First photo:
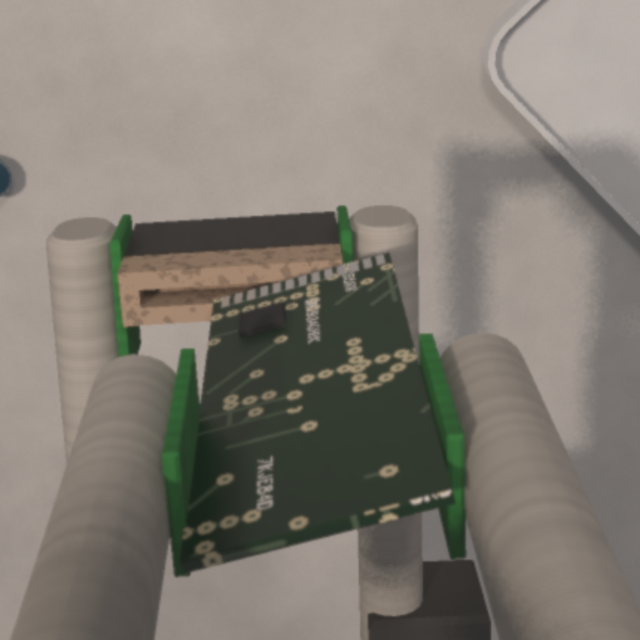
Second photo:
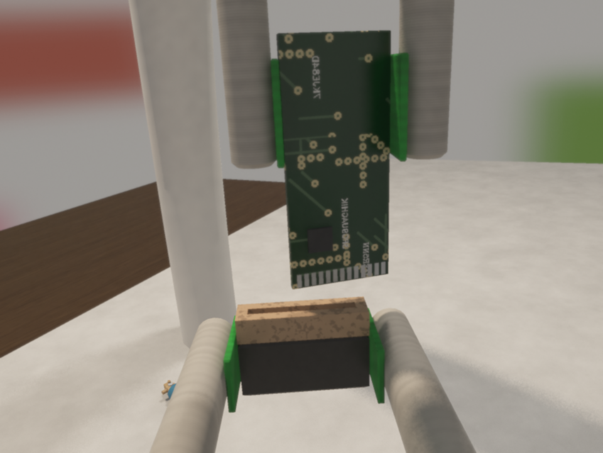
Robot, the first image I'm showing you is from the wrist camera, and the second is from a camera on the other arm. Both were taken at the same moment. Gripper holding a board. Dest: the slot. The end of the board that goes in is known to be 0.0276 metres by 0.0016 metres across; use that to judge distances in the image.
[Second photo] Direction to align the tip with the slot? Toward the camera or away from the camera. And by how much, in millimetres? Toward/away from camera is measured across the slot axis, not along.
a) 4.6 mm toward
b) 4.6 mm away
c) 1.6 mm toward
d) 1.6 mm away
a
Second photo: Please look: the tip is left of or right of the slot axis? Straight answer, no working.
Right
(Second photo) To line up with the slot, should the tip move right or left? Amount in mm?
Left, 10.8 mm
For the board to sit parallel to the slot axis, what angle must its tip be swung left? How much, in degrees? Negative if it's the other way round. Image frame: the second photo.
0.0
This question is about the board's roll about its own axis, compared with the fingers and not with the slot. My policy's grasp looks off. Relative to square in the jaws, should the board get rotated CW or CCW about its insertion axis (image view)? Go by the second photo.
CW
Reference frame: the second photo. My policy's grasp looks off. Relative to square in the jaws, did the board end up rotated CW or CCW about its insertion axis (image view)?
CCW
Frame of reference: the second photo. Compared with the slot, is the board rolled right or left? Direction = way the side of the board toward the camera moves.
Right
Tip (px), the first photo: (302, 280)
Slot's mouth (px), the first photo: (232, 293)
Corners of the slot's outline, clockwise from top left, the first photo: (138, 290), (324, 278), (325, 296), (140, 308)
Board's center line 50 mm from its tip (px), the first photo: (313, 459)
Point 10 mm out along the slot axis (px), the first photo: (229, 320)
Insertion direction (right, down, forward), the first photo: [-0.03, -0.27, 0.96]
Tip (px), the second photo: (340, 280)
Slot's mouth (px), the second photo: (301, 308)
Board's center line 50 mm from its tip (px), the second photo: (336, 90)
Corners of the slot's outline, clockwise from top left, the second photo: (247, 309), (354, 302), (356, 307), (247, 314)
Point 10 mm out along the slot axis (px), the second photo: (299, 273)
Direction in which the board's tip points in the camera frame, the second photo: [0.04, 0.95, 0.31]
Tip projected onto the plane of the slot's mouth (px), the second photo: (341, 299)
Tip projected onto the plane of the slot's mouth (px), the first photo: (301, 266)
